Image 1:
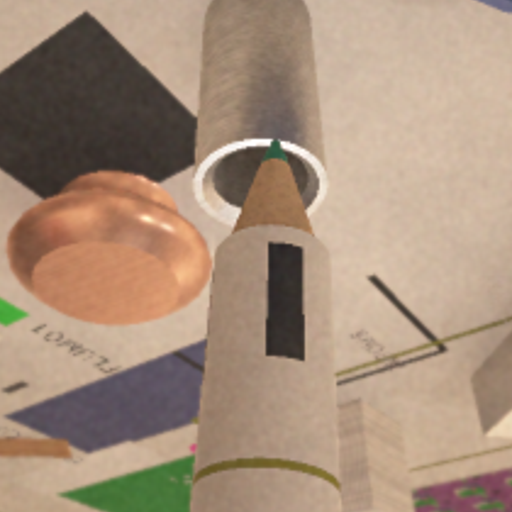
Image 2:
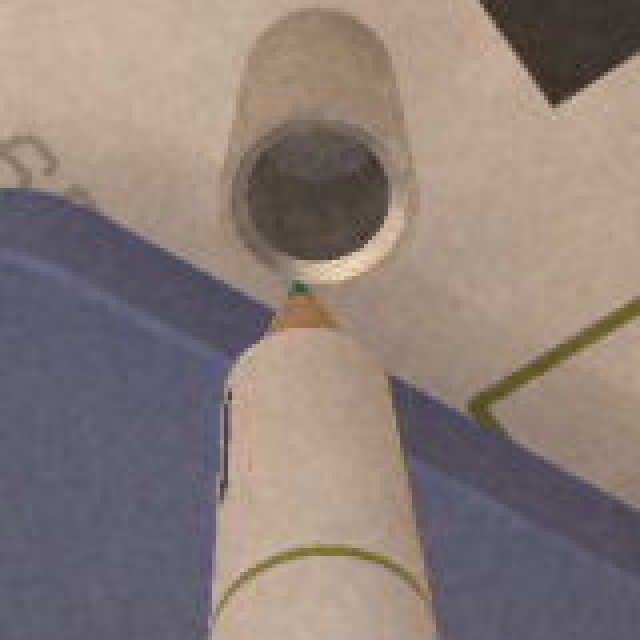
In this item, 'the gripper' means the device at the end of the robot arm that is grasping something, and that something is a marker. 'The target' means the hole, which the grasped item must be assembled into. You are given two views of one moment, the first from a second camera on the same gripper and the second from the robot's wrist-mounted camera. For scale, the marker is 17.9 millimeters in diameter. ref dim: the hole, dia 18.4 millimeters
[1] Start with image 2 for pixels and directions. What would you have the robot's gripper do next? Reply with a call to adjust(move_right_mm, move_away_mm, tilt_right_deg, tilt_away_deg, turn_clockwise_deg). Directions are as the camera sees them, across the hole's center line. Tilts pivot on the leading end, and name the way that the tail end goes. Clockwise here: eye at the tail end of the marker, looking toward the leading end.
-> adjust(2.2, -11.9, -3, 0, 0)
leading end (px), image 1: [275, 143]
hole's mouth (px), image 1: [260, 187]
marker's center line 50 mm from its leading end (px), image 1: [268, 408]
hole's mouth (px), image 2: [318, 202]
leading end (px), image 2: [299, 288]
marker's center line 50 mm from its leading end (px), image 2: [317, 552]
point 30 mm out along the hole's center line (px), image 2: [317, 318]
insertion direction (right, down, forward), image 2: [0.00, -0.32, 0.95]
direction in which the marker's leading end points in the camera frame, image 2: [-0.05, -0.32, 0.94]
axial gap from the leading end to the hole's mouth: 0.2 mm
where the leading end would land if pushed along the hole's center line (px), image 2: [299, 287]
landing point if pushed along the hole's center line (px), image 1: [275, 142]
